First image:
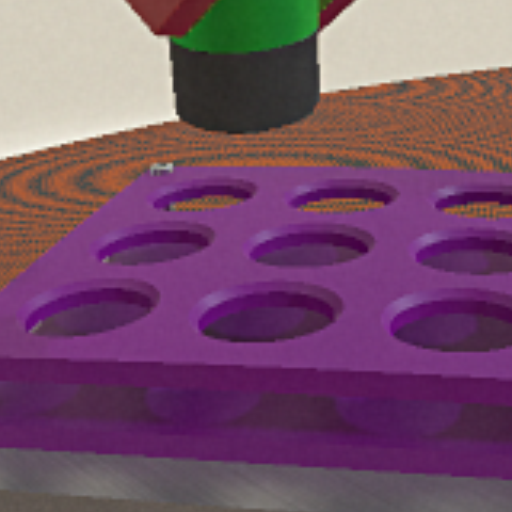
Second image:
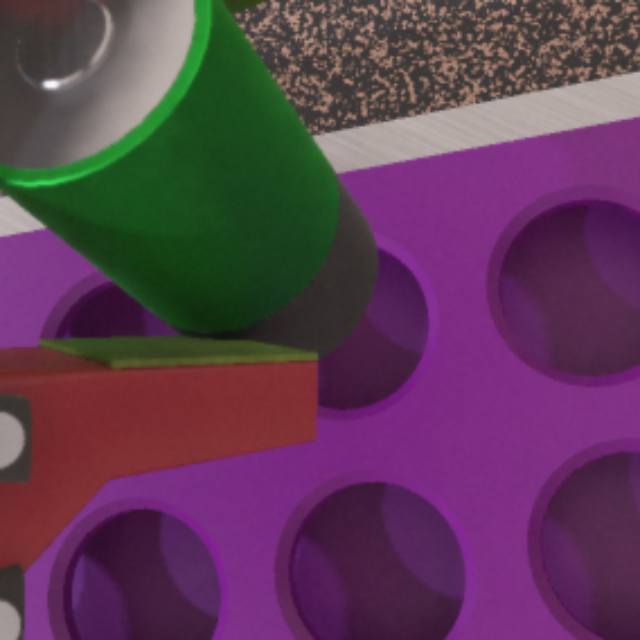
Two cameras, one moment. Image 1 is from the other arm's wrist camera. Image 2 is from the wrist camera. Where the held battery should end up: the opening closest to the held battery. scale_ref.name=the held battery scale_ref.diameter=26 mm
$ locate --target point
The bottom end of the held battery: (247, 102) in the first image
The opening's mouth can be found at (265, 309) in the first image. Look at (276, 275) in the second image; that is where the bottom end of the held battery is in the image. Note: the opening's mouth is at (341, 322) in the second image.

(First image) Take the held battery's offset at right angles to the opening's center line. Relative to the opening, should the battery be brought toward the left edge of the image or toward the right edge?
It should be brought toward the right edge.
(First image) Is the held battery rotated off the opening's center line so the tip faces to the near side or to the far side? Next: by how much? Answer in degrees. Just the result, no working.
14° to the far side
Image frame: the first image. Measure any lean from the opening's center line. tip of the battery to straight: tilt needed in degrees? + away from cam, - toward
-14°
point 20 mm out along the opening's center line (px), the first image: (259, 211)
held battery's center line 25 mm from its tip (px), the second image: (191, 181)
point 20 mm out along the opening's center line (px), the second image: (309, 302)
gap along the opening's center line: 41 mm
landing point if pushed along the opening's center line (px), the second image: (349, 322)
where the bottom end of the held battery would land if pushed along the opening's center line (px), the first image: (260, 309)
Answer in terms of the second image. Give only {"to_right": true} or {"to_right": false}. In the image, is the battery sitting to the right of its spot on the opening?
{"to_right": true}
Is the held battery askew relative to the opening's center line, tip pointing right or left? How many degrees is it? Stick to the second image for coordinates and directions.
5° right
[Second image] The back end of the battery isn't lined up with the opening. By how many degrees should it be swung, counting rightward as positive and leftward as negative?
+5°
